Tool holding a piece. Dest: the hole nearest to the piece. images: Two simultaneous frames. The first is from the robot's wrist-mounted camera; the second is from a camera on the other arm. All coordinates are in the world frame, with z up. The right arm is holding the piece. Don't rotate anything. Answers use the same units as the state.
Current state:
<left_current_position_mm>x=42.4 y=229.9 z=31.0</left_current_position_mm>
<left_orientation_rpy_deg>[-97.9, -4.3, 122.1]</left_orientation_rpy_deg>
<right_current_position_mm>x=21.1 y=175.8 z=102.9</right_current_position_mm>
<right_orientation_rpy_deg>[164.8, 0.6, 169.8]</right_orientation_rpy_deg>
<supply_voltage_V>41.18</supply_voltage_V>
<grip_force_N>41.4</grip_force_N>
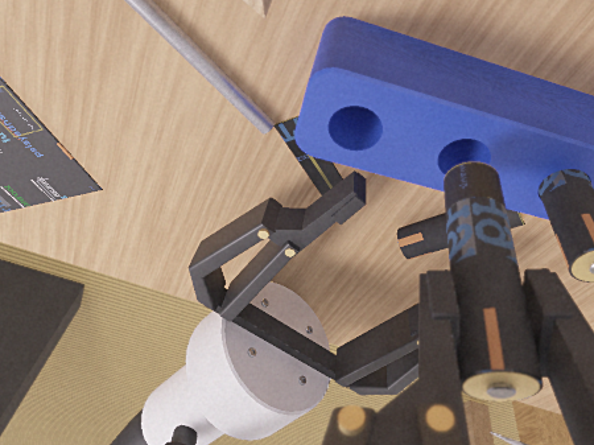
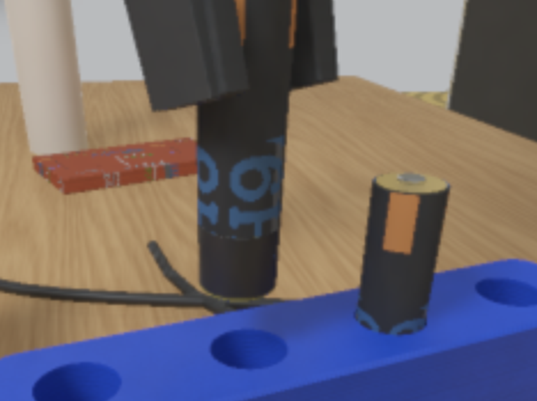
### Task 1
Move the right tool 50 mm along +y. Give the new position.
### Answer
x=21.1 y=225.8 z=102.9

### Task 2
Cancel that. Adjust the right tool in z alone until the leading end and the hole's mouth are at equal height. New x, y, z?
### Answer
x=21.1 y=175.8 z=86.8

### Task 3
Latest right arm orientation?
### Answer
[164.8, 0.6, 169.8]
